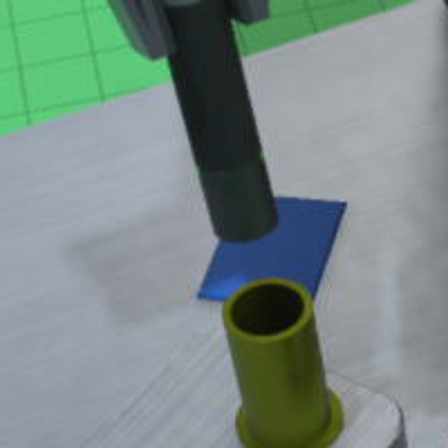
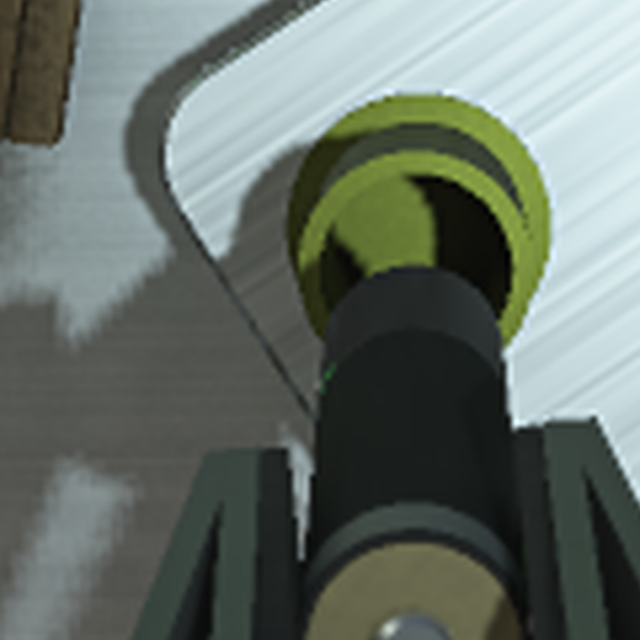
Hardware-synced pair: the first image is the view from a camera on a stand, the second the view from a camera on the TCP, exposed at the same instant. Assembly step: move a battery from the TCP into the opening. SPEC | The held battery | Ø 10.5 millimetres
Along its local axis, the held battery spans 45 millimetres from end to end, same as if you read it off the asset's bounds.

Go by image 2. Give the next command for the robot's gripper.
Swing the battery's tail end 9° up in the image, pivoting on its leading end. Move the battery 2.8 mm up in the image. Then push it straight in.
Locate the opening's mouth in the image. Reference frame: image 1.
(267, 309)
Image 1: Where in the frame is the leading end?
(246, 225)
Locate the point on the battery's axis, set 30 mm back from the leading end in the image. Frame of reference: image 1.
(202, 53)
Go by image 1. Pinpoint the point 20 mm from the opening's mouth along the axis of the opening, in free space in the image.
(248, 216)
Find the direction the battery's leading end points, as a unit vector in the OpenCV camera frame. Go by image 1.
[0.12, 0.72, 0.69]
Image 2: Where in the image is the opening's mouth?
(416, 270)
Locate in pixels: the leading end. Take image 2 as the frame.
(413, 351)
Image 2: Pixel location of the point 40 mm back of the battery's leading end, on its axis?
(413, 613)
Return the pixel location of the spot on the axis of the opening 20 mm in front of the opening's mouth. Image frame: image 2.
(413, 312)
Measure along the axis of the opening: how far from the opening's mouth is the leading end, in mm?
15.9 mm
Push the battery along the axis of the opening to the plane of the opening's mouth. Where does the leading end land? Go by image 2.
(415, 315)
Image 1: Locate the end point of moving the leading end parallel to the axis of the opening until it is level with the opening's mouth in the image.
(261, 298)
